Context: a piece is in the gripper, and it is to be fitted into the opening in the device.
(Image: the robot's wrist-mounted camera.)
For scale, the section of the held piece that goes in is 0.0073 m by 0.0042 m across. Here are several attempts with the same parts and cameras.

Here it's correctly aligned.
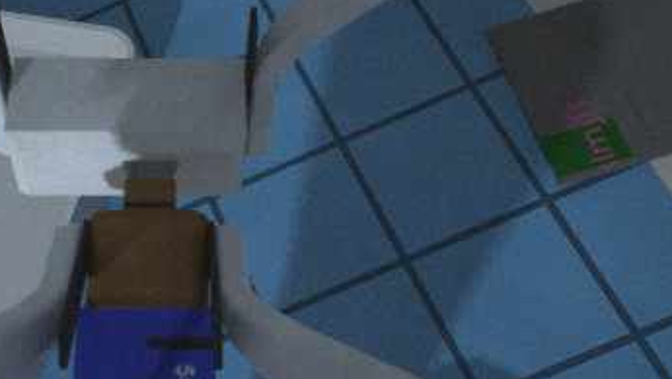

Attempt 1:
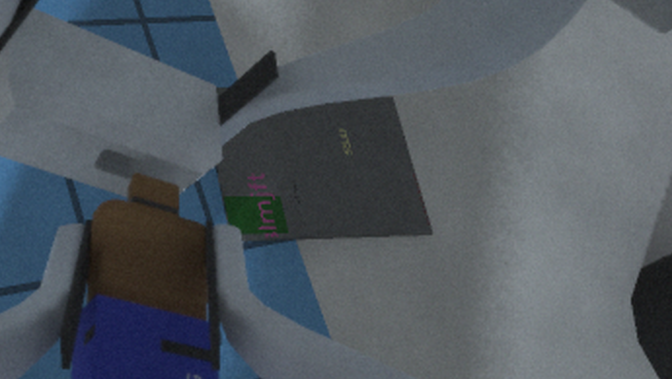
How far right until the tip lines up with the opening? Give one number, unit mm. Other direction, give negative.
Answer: -4.2

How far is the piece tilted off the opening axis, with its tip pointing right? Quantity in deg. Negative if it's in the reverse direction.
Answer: 3.1

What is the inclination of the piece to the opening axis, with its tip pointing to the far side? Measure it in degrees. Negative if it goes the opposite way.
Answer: 1.6
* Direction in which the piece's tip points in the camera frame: [0.01, -0.84, 0.55]

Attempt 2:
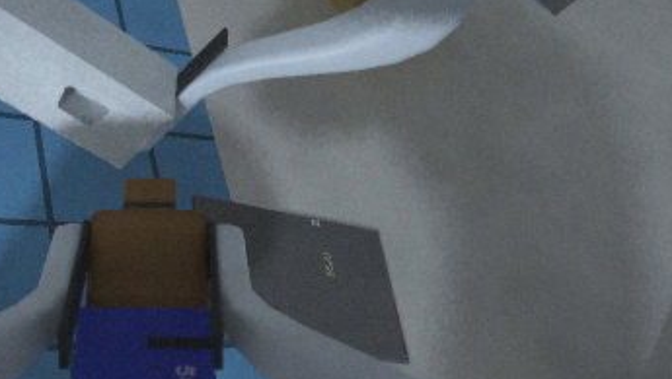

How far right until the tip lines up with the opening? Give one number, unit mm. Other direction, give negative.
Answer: -11.9

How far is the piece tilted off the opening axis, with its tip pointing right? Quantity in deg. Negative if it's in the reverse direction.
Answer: -3.8

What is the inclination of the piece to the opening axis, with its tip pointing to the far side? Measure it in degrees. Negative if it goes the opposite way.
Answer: -11.2
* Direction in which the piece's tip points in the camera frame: [0.01, -0.84, 0.55]

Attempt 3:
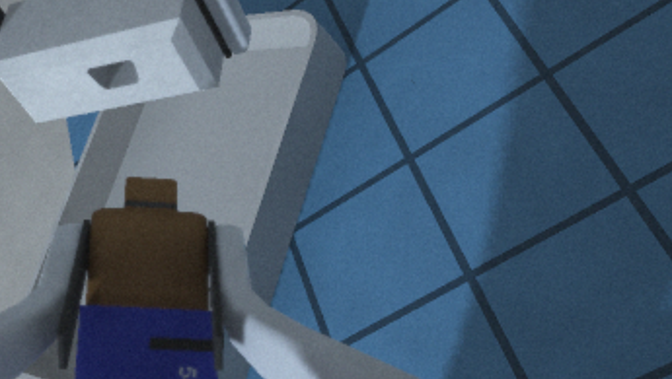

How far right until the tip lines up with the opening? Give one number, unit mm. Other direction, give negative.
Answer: -8.7

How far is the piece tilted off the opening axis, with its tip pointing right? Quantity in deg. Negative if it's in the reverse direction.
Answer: -8.0
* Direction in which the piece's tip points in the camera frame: [0.01, -0.84, 0.55]

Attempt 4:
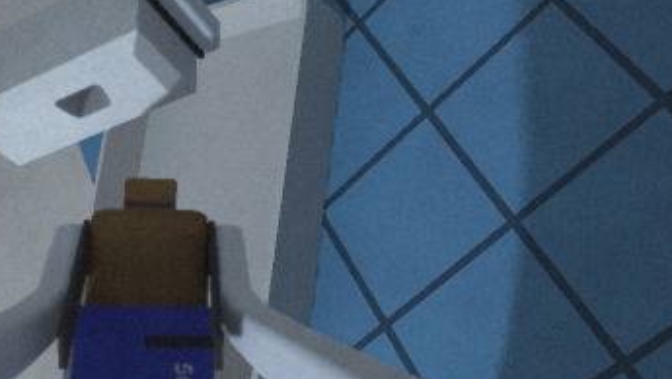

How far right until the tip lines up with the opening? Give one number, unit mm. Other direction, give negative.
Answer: -10.1

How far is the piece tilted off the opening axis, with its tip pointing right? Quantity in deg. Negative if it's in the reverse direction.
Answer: 0.7

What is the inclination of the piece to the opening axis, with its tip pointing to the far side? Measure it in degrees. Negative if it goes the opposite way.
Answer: 1.1
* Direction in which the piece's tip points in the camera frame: [0.02, -0.82, 0.57]

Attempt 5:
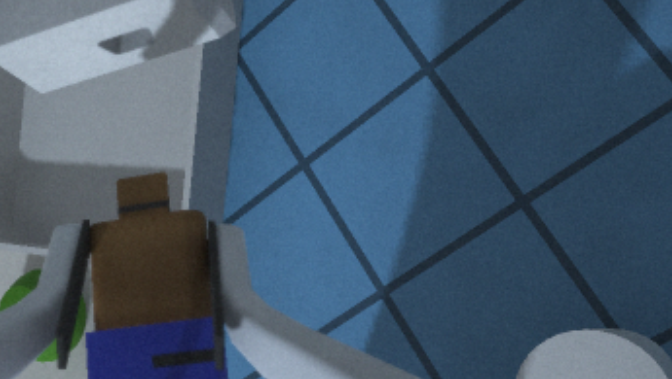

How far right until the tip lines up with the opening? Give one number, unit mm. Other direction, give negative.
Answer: 0.0

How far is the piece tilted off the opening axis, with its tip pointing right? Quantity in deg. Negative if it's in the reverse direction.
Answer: 2.2

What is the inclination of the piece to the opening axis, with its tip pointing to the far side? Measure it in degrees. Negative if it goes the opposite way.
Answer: 0.2
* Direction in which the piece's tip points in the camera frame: [-0.08, -0.95, 0.31]

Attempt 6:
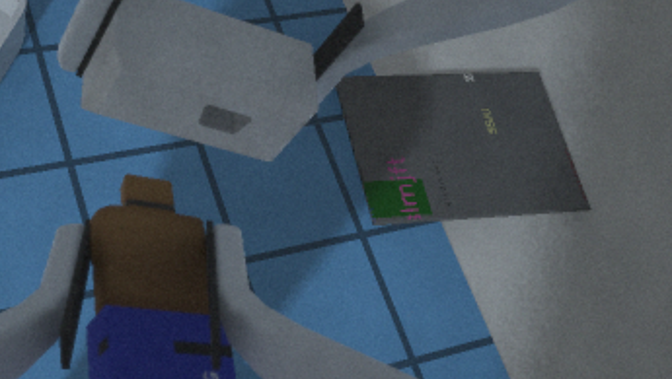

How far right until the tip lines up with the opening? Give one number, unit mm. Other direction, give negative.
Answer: 11.9

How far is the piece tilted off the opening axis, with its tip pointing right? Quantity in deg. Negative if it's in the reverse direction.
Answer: -6.4

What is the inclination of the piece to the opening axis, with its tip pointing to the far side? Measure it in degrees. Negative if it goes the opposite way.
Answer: -3.2
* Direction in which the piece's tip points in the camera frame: [-0.11, -0.86, 0.50]

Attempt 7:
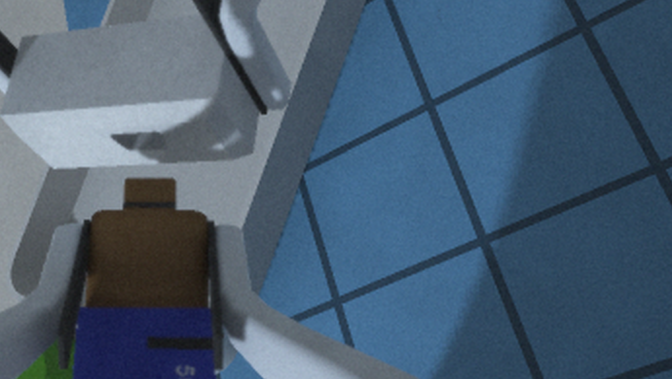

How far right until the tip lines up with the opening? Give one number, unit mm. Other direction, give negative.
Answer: -2.5

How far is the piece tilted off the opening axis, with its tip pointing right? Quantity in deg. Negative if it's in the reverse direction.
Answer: -7.5

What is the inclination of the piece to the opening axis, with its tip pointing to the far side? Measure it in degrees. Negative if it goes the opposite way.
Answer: 10.8
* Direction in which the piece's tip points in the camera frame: [0.01, -0.84, 0.55]
